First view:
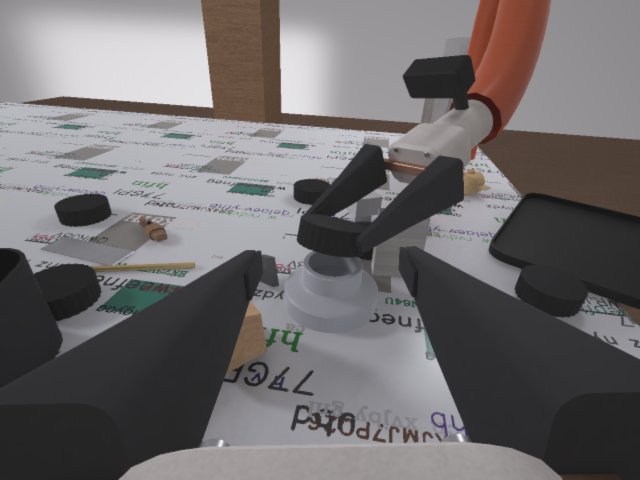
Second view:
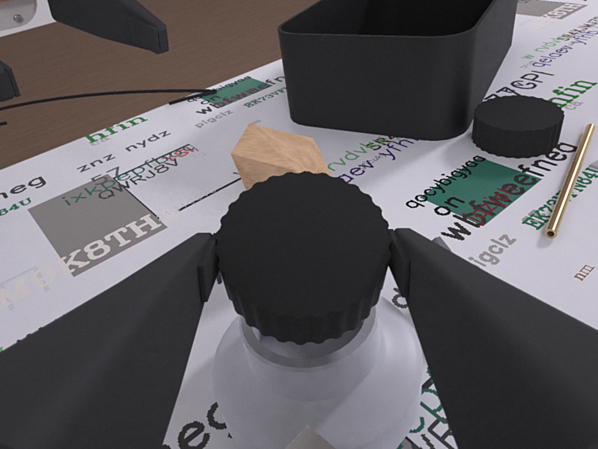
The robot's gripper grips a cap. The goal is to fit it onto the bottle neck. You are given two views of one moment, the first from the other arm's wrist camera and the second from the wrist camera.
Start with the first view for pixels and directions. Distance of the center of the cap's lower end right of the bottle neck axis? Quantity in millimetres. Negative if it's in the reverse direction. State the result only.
-3.4

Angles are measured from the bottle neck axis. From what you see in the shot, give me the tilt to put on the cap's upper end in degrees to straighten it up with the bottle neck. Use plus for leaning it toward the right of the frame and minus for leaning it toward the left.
-8°

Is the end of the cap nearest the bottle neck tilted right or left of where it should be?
left

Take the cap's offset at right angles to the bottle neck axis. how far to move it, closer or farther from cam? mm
farther, 2.3 mm

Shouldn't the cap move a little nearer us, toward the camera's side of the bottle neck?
No

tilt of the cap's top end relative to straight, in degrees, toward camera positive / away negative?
-16°

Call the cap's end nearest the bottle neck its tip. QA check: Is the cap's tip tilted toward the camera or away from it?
The tip is tilted 16° toward the camera.
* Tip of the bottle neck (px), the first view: (332, 262)
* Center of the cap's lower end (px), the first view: (329, 246)
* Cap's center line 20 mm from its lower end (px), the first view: (334, 222)
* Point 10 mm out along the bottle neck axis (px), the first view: (333, 252)
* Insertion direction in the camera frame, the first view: [-0.05, 0.86, 0.50]
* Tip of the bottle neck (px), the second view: (307, 310)
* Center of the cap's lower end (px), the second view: (303, 268)
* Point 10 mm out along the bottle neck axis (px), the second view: (304, 291)
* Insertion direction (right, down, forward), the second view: [0.12, 0.79, 0.60]
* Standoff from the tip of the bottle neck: 17.3 mm
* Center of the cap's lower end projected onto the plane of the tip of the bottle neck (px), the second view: (309, 302)
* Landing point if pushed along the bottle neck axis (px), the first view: (328, 263)
